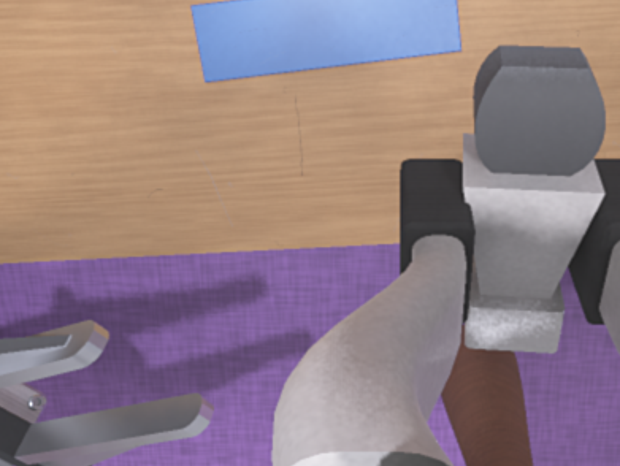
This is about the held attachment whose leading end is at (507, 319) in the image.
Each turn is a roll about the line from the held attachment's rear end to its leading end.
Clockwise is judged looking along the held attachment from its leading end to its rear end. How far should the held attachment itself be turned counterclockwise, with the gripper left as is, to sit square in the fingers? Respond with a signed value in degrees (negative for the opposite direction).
-4.8
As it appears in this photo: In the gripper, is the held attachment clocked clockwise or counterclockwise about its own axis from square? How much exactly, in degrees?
4.8° clockwise
